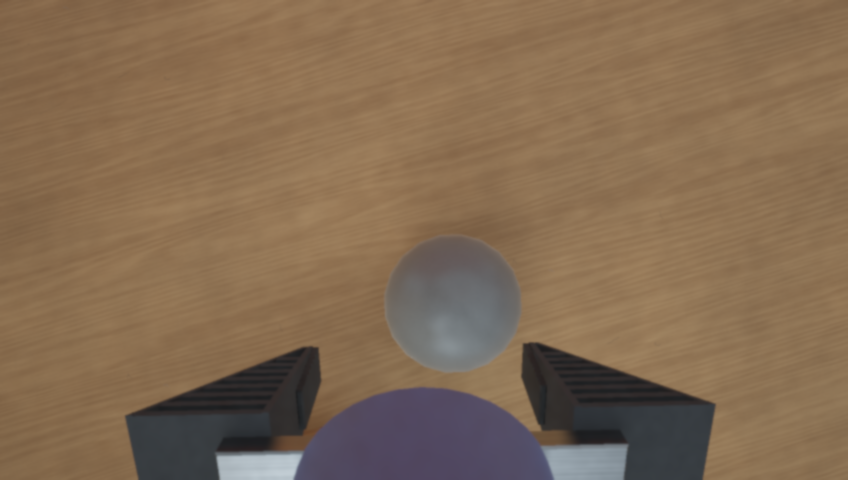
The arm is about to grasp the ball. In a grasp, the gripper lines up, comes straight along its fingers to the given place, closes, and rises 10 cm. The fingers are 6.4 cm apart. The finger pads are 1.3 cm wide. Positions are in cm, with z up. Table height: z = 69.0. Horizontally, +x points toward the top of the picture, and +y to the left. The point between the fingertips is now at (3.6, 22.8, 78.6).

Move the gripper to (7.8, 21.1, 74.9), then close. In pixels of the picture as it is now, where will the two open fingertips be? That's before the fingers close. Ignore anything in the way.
(382, 239) and (545, 237)

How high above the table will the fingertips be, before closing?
5.9 cm

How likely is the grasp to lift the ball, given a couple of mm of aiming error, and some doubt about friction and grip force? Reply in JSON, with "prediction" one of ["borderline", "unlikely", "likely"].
{"prediction": "unlikely"}

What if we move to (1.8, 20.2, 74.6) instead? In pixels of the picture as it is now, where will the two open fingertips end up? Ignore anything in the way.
(403, 392) and (566, 389)

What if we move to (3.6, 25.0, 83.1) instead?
(182, 400) and (461, 395)
